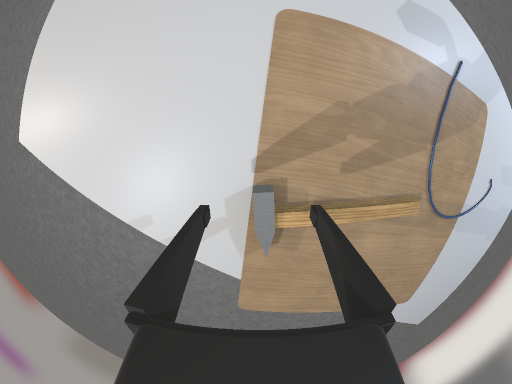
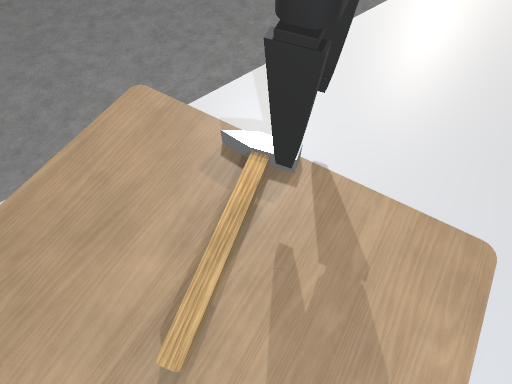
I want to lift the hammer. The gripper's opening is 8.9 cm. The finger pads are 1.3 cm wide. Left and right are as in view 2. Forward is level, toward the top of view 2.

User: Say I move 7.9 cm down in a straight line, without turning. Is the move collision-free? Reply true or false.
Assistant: false
